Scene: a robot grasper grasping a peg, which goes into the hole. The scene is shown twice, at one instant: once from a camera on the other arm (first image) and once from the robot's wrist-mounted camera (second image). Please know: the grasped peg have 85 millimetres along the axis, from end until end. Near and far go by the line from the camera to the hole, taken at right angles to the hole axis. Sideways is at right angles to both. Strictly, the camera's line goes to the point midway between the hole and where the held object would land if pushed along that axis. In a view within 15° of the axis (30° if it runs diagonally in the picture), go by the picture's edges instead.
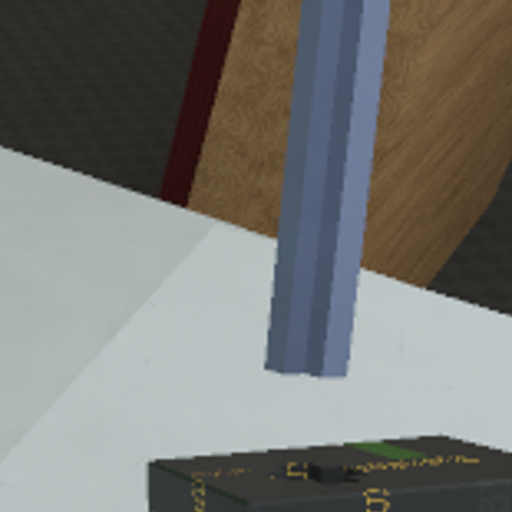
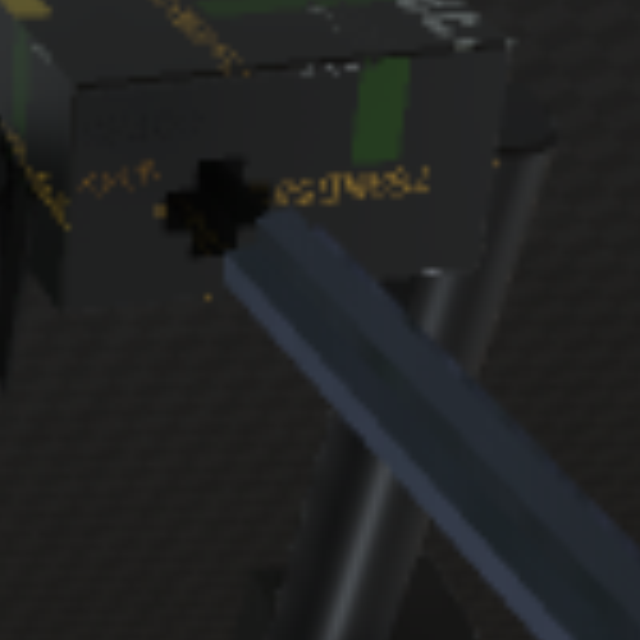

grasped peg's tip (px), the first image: (305, 370)
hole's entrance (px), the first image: (316, 473)
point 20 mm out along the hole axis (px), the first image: (313, 293)
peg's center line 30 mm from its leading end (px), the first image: (335, 94)
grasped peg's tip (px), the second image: (273, 254)
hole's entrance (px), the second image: (217, 208)
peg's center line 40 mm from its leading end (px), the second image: (572, 575)
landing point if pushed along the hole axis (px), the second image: (217, 193)
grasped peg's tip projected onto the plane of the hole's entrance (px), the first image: (307, 470)

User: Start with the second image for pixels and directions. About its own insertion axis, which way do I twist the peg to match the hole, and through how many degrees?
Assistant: Clockwise, through 8 degrees.

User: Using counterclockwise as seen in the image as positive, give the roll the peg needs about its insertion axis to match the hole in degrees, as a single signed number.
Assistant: -8

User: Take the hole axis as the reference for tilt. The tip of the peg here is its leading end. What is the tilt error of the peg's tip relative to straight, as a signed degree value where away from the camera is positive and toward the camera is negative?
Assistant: -6°

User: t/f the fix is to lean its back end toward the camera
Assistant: true

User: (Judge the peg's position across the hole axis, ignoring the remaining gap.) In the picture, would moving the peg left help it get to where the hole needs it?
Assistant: Yes

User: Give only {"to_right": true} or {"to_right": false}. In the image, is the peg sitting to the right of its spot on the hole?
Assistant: {"to_right": true}

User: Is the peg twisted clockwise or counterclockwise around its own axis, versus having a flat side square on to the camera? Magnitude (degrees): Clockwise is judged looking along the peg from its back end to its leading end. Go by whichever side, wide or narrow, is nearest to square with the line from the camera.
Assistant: clockwise, 33°

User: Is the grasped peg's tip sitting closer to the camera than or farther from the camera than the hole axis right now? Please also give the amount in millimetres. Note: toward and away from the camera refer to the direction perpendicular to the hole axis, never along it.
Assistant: closer, 1.1 mm

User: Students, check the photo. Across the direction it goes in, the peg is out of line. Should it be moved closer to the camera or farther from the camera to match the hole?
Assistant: Farther

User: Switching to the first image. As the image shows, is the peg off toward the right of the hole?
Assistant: No

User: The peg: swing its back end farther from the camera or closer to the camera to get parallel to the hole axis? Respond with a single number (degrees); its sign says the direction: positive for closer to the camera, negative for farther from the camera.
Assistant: -1
